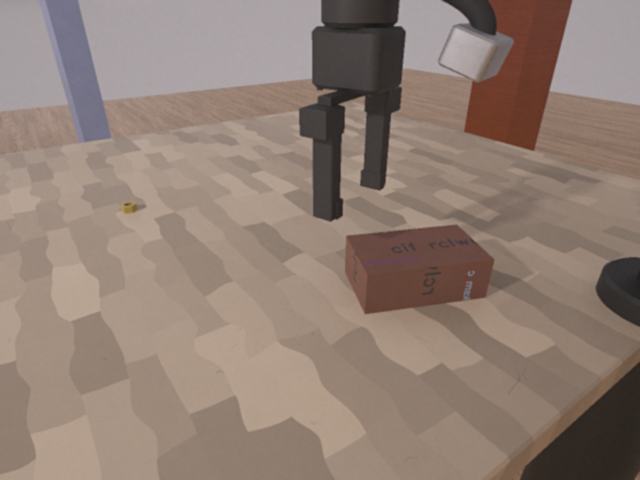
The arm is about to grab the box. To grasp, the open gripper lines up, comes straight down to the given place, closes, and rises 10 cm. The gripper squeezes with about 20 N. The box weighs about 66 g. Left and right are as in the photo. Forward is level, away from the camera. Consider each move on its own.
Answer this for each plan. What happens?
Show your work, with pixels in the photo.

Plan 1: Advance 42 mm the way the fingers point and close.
Open fingertips: (331, 257) and (367, 229)
Their height above the table: 32 mm
Way in: clear.
The fingers overlap it by 6 mm from their tips.
They meet a corner or a slope.
That's too steep for friction to hold.
Answer: It slips out as the fingers close.

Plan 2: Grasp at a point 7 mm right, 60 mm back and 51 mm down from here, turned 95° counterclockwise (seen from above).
Open fingertips: (330, 279) and (401, 303)
Their height above the table: 24 mm
Way in: clear.
The fingers overlap it by 15 mm from their tips.
They meet a corner or a slope.
That's too steep for friction to hold.
Answer: It slips out as the fingers close.
